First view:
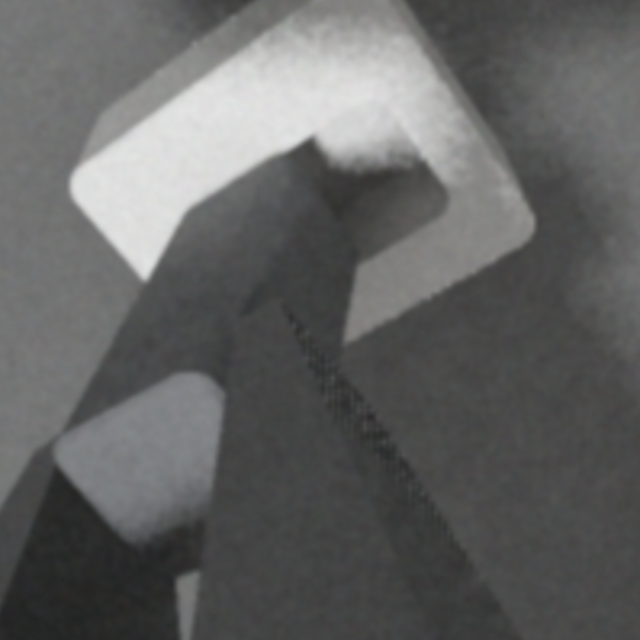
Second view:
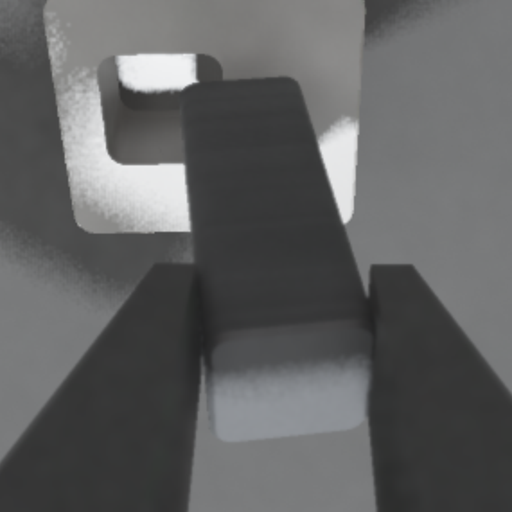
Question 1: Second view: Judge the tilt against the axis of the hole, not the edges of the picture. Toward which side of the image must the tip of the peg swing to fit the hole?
Right

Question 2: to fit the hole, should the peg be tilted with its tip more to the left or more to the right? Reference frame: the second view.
right

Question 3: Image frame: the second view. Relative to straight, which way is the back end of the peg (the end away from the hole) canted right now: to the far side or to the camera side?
Far side

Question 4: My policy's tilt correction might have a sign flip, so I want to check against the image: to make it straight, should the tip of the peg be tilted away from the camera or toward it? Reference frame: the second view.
The tip should be tilted away from the camera.

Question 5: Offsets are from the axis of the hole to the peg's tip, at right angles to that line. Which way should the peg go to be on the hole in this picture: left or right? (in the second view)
left

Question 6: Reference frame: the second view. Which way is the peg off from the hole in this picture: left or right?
right

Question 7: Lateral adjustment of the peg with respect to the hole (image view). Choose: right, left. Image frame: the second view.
Left
